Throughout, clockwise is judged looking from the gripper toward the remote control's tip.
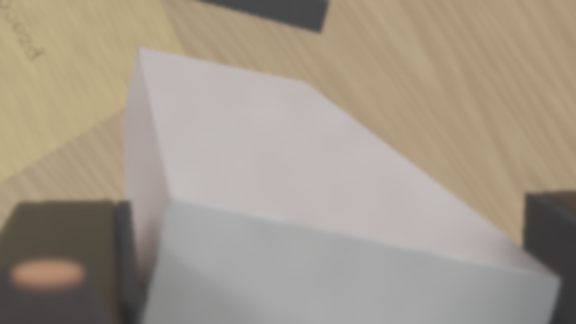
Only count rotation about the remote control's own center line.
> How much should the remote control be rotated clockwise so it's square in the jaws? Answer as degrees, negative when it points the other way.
-13
